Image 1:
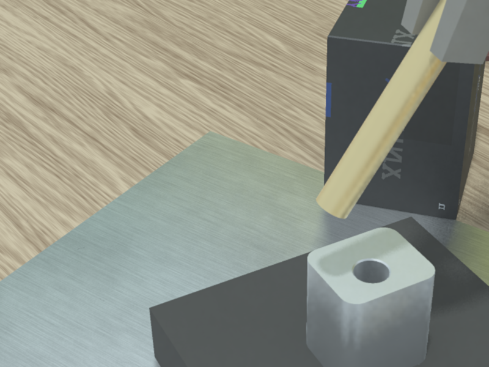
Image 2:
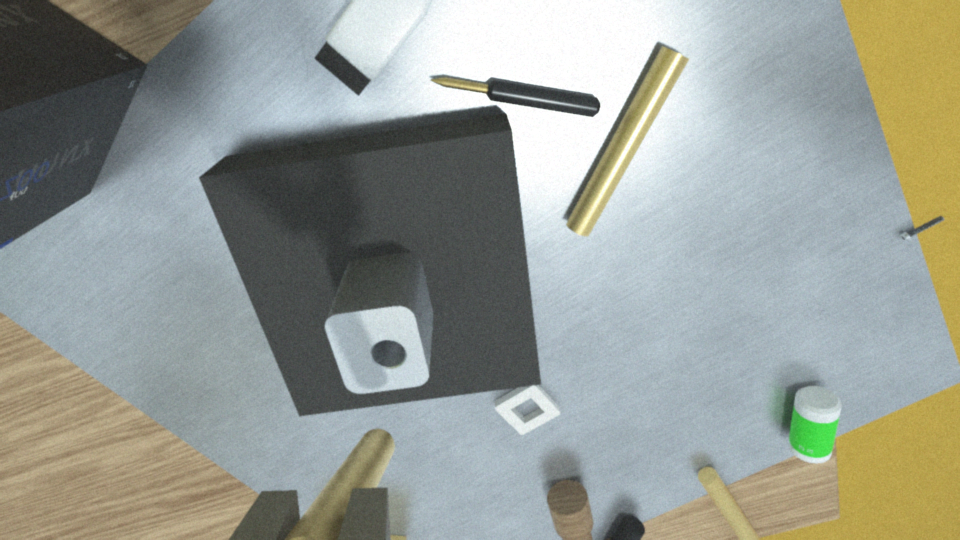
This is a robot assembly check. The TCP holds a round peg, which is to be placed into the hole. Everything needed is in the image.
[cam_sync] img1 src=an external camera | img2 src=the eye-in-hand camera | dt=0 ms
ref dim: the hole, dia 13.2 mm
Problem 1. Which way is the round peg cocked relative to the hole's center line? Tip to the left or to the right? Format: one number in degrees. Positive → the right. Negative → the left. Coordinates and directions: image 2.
7

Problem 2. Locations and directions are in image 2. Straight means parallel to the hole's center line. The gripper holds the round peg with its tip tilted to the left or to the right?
The tip is tilted to the right.

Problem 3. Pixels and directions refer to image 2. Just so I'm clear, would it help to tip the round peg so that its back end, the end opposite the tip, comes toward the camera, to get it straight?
No

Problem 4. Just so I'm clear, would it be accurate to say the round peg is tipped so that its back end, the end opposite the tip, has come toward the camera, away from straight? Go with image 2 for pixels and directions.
Yes

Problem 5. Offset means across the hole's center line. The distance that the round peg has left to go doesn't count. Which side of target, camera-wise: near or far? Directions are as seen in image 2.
Far.

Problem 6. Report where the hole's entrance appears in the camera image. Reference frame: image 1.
[371, 270]

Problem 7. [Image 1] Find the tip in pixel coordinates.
[331, 207]

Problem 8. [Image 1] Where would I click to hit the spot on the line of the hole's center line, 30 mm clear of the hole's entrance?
[375, 204]

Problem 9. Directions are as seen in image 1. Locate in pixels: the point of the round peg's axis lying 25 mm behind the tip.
[369, 148]

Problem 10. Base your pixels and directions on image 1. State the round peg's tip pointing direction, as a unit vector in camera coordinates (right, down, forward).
[-0.48, 0.81, 0.34]

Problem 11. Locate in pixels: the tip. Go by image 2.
[377, 446]

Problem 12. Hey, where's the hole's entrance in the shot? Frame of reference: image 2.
[388, 354]

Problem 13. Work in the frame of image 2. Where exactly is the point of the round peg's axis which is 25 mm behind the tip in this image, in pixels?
[363, 468]

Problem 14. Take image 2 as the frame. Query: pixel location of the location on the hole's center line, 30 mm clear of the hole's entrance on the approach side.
[378, 409]

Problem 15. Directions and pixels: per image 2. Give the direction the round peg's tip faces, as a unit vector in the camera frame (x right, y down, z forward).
[-0.02, 0.05, 1.00]

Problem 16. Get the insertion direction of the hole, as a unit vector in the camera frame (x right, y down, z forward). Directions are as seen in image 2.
[-0.03, -0.49, 0.87]

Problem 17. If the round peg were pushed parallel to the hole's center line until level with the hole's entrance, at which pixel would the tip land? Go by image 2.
[387, 386]

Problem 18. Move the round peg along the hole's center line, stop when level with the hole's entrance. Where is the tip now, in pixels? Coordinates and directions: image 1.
[329, 277]

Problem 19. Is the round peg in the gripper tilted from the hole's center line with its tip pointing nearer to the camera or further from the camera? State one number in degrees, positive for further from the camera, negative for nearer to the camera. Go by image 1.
-16

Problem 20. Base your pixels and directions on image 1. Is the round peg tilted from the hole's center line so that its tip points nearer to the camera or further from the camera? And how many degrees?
16° nearer

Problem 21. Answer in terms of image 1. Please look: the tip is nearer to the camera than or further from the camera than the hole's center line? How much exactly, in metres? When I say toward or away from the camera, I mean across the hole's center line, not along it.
0.0053 m nearer

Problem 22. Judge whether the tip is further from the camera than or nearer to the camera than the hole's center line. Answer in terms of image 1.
nearer
